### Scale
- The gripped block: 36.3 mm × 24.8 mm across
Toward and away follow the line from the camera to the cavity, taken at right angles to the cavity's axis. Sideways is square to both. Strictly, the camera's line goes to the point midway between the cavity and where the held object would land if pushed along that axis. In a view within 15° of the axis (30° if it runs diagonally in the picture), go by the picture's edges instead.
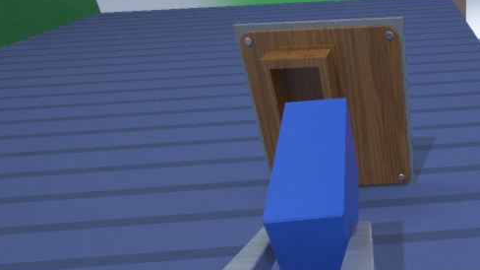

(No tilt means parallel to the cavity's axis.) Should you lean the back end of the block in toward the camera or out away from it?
toward

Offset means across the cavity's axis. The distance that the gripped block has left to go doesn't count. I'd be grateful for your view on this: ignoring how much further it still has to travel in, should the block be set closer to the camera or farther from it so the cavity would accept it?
farther

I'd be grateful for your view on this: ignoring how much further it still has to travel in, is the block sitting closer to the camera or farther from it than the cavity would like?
closer

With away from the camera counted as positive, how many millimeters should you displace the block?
26.6 mm

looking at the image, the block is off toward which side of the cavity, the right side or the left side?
the right side

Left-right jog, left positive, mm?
17.9 mm

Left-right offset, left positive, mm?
-17.9 mm

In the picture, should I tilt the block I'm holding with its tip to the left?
No

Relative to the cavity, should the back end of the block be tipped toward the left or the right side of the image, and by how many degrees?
Toward the left side, 11 degrees

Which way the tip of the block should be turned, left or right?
It should be turned to the right.
